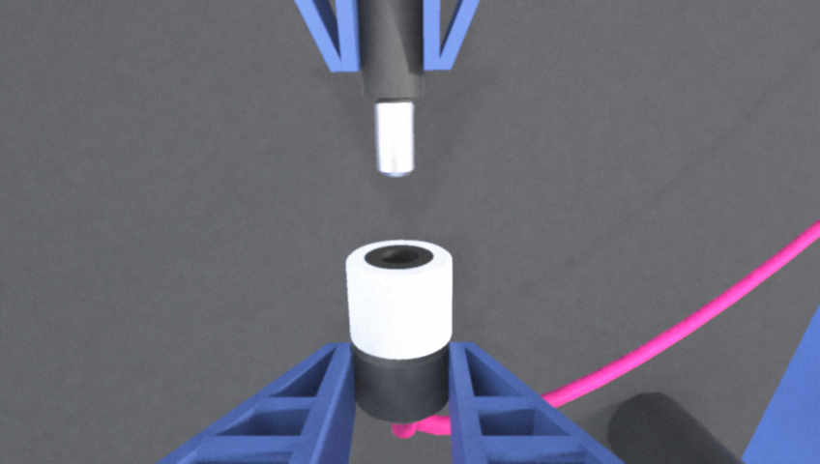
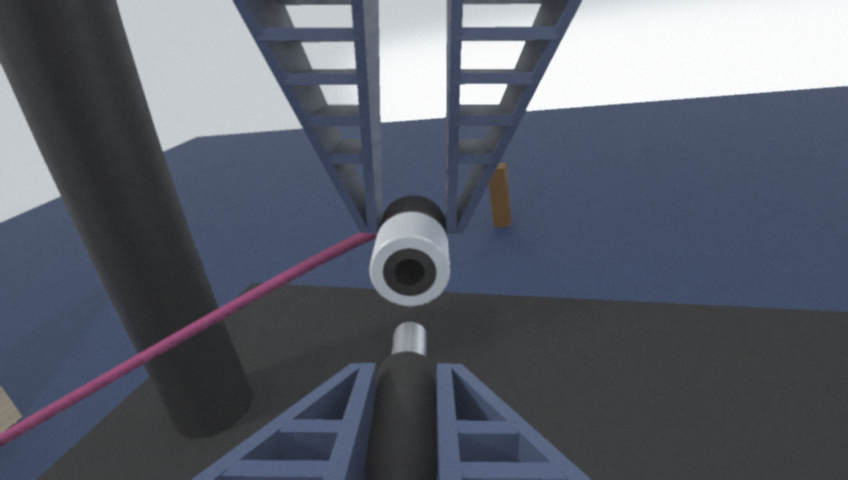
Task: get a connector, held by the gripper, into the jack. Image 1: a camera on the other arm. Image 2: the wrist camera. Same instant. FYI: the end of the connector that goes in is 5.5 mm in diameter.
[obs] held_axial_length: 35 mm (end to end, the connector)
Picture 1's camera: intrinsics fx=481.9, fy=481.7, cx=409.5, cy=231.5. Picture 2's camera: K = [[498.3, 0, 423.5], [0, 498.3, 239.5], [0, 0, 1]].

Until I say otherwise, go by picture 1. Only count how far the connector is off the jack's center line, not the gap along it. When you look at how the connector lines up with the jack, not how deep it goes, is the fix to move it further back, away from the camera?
No
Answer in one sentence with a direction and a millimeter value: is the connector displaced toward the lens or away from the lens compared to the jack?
It is displaced 6 mm away from the lens.
